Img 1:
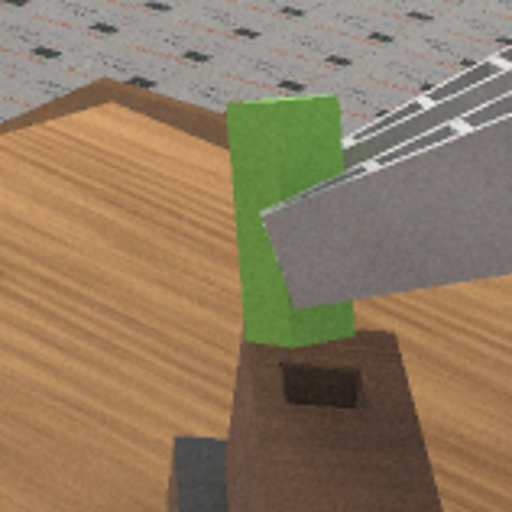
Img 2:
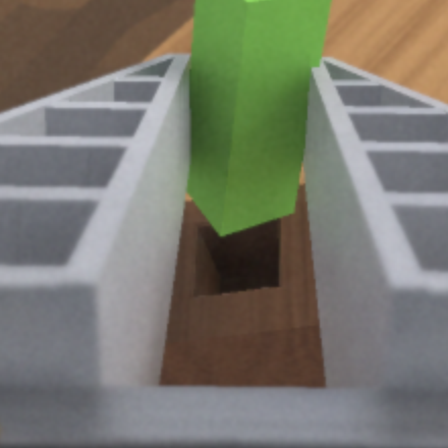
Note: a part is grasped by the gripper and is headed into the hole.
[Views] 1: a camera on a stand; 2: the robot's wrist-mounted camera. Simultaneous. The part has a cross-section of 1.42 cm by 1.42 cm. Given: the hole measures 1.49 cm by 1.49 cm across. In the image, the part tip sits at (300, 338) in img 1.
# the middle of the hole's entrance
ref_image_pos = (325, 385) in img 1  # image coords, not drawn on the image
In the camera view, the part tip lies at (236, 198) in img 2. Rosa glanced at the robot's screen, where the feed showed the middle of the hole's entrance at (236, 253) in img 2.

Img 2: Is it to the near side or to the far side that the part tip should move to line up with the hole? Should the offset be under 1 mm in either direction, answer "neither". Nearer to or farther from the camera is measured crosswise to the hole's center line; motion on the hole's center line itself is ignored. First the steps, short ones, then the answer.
Img 2: lower end at (236, 198), hole at (236, 253)
Img 1: lower end at (300, 338), hole at (325, 385)
Let g be the gap along the axis, d the offset away from img 2's camera, and s the offset to the right in img 2
s ≈ 3.6 mm
In img 2 it looks 8.6 mm out along the axis: 0.62 g + 0.79 d - 0.02 s = 8.6
In img 1 it looks 7.6 mm out along the axis: 0.88 g - 0.22 d + 0.42 s = 7.6
Solving: g = 8.1 mm, d = 4.6 mm
Answer: Near side

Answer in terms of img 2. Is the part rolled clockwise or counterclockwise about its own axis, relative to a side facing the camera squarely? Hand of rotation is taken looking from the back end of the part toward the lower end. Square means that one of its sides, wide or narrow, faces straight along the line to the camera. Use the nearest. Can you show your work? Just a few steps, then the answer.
Across its lower end, its midline runs from (200, 209) to (271, 188)
Square to the camera, that would run from (195, 193) to (277, 203)
So it's rolled about 34° counterclockwise
Answer: Counterclockwise

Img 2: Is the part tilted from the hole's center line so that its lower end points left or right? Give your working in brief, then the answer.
Lower end at (236, 198)
30 mm back along its center line: (255, 48)
If it were straight, that would be at (188, 72)
The difference has a component of 72.6 px right
At about 6.67 px/mm, that's 72.6 / 6.67 = 10.9 mm
Its back end leans asin(10.9 / 30) = 21° that way, so its lower end points left
Answer: Left

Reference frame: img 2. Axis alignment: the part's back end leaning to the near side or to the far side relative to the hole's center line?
Far side

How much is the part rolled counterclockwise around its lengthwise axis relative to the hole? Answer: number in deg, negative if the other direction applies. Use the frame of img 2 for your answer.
32

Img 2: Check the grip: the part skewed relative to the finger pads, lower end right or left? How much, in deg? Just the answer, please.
Left, 5°

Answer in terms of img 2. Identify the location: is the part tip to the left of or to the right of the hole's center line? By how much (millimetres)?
Right, 3.6 mm

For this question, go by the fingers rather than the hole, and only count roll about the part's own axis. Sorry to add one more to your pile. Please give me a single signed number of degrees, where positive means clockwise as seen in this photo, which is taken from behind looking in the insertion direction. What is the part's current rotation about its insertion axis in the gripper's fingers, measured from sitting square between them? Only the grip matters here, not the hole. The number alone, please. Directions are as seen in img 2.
-31
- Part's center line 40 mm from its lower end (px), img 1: (283, 114)
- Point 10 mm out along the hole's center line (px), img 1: (333, 336)
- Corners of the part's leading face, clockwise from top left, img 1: (245, 341), (308, 329), (355, 335), (292, 347)
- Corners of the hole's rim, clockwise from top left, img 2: (196, 225), (277, 214), (278, 284), (192, 295)
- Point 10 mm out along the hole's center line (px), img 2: (221, 219)
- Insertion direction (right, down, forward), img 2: [0.22, 0.68, 0.70]
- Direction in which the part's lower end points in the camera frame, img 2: [-0.11, 0.81, 0.57]
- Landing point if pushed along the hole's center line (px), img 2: (247, 226)
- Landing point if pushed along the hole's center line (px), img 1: (294, 377)

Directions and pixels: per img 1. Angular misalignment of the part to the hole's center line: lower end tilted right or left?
Right
